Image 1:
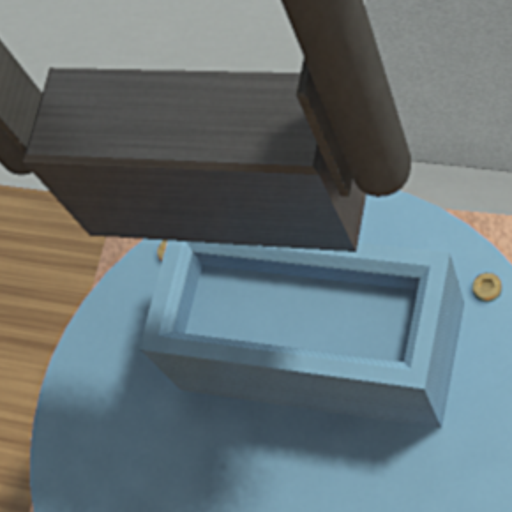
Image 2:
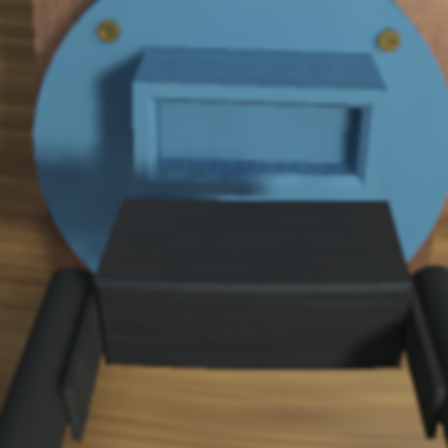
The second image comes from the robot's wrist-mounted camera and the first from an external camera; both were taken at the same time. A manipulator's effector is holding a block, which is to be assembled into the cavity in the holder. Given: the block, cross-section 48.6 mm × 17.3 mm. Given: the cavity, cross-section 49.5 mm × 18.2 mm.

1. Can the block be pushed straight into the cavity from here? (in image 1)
No. Turn the block 2° clockwise, as seen from its rear end. Shift the block 0.07 cm right and 0.14 cm down in the image. Then slide it straight in.
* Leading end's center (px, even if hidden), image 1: (230, 201)
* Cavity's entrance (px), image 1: (292, 301)
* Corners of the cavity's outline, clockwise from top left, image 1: (189, 248), (418, 273), (402, 359), (169, 328)
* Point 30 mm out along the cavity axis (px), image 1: (255, 241)
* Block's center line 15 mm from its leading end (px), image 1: (203, 159)
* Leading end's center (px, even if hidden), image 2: (255, 238)
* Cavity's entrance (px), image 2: (258, 143)
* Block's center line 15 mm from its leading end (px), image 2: (254, 283)
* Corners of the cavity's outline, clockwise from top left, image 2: (155, 104), (363, 111), (357, 179), (156, 173)
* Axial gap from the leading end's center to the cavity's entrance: 4.44 cm
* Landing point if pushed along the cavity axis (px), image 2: (254, 138)
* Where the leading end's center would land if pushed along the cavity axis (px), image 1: (288, 295)
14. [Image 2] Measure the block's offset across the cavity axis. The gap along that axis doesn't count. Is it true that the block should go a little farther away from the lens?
Yes
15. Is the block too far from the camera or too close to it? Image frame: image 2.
Too close to the camera, by 1.2 mm.
